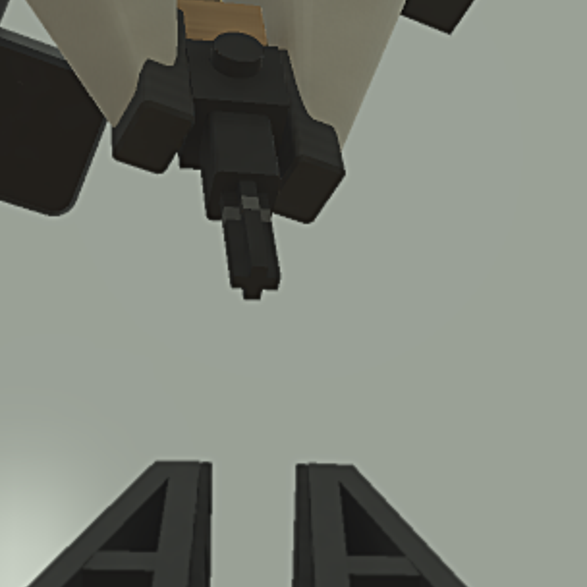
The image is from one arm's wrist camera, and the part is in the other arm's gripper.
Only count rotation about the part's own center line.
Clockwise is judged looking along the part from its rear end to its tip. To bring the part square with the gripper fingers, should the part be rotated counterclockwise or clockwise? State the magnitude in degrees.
counterclockwise, 17 deg
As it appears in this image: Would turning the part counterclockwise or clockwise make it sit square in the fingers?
clockwise
